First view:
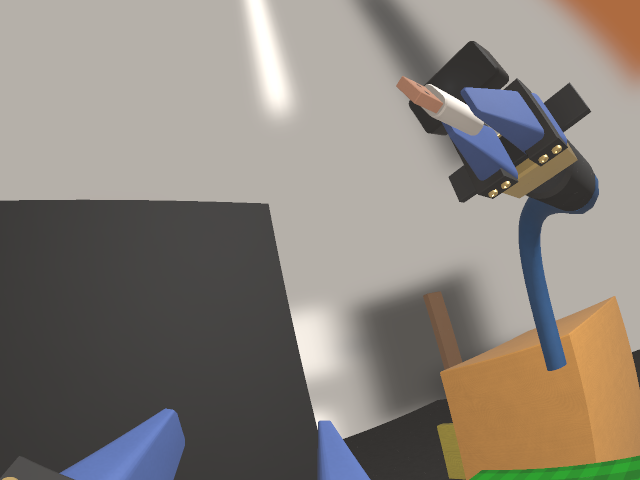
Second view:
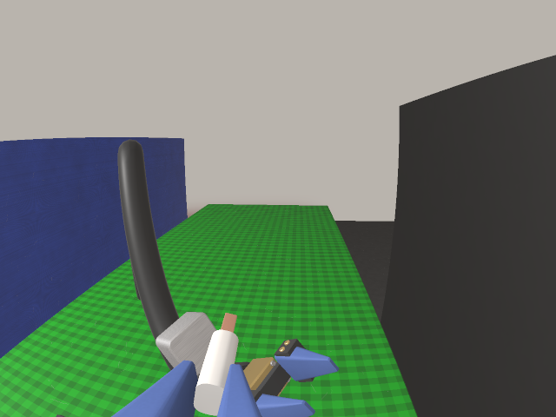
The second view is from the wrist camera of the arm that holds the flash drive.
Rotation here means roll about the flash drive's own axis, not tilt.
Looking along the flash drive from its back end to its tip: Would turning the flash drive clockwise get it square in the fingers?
no
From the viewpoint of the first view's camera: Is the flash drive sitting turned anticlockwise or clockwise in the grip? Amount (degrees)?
anticlockwise, 14°
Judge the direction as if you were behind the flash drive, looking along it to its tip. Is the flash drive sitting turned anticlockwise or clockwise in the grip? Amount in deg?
clockwise, 14°
